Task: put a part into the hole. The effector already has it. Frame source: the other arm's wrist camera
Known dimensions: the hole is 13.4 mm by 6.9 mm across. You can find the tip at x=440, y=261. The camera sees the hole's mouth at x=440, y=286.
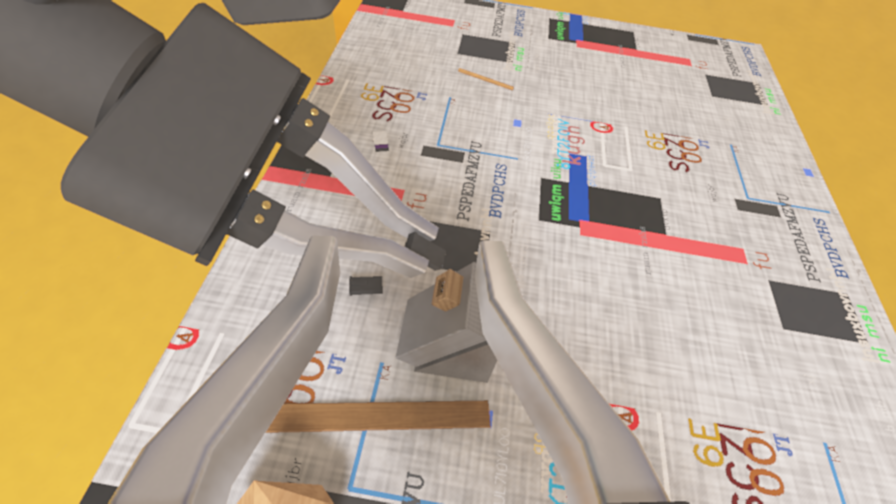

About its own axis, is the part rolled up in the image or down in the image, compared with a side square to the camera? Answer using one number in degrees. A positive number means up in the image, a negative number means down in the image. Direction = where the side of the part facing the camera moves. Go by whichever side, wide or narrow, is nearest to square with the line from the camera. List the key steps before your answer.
Across its tip, its midline runs from x=438, y=270 to x=442, y=251
Square to the camera, that would run from x=435, y=270 to x=446, y=252
So it's rolled about 29° up in the image
Answer: 29

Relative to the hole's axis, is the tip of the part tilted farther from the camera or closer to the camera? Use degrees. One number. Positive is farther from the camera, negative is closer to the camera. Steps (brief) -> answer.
Tip at x=440, y=261
20 mm back along its center line: x=416, y=247
If it were straight, that would be at x=415, y=246
The difference has a component of 1.5 px closer to the camera
At about 0.64 px/mm, that's 1.5 / 0.64 = 2.3 mm
Its rear end leans asin(2.3 / 20) = 7° that way, so its tip points farther from the camera
Answer: 7

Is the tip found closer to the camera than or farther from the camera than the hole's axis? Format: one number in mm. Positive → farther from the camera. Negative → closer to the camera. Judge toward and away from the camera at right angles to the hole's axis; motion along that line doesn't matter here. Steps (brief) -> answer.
Tip at x=440, y=261, hole at x=440, y=286
Gap along the axis ≈ 9.7 mm
Pushed straight in, it lands at x=452, y=267
Its miss has a component of 1.4 px closer to the camera
Scale that way ≈ 0.74 px/mm
Offset = 1.4 / 0.74 = 1.9 mm
Answer: -1.9

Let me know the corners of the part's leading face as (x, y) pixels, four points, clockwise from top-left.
x=439, y=252, x=446, y=250, x=442, y=269, x=435, y=271

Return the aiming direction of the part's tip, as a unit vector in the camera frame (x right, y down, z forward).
[0.71, 0.42, 0.56]

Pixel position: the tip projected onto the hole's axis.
x=428, y=280
